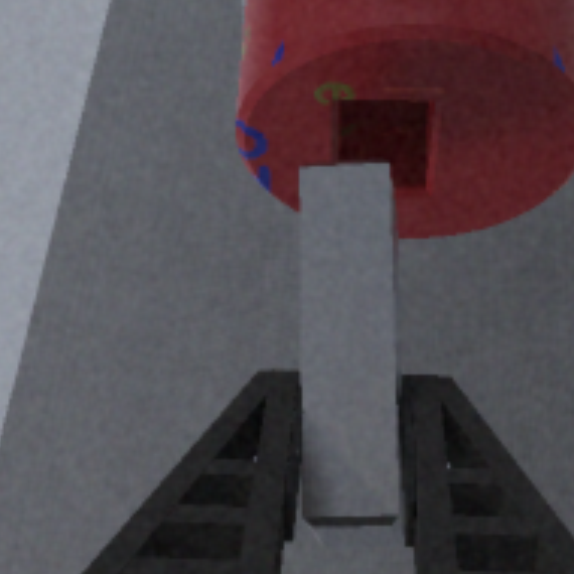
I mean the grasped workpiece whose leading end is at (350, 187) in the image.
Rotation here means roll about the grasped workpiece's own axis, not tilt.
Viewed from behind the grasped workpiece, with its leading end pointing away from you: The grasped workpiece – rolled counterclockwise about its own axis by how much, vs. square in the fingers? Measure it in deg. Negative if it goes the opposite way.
+5
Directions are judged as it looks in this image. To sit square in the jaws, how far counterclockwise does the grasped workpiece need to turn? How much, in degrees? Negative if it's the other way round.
-5
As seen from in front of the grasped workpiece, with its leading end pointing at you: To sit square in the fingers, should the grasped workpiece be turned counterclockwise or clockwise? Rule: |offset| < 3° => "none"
counterclockwise
